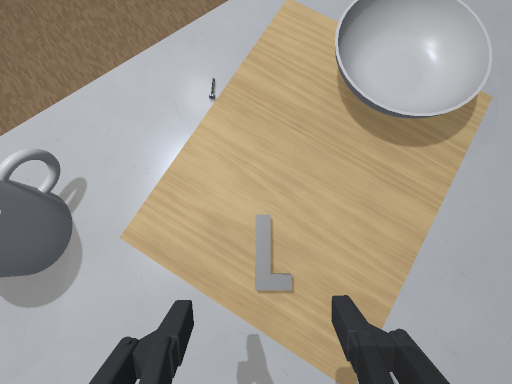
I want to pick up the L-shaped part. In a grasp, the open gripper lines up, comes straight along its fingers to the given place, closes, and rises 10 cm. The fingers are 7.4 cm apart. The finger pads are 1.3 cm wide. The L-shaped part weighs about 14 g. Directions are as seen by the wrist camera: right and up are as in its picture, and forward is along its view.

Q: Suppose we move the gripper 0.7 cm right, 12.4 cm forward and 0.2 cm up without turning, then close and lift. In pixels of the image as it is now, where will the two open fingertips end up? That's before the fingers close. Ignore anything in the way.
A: (228, 256) and (304, 254)

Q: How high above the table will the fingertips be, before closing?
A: 0.8 cm

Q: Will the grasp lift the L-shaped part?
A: Yes

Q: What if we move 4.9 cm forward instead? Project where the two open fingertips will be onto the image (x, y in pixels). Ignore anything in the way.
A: (208, 283) and (312, 280)

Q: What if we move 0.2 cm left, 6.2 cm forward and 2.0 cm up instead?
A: (208, 251) and (306, 248)

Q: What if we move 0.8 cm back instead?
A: (189, 319) and (335, 315)

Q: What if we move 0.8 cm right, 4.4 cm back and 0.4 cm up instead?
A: (187, 351) and (382, 346)

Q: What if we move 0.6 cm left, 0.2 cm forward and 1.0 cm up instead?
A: (183, 293) and (320, 289)

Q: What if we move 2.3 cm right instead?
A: (236, 312) and (374, 308)

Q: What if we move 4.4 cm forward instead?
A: (207, 285) and (314, 282)
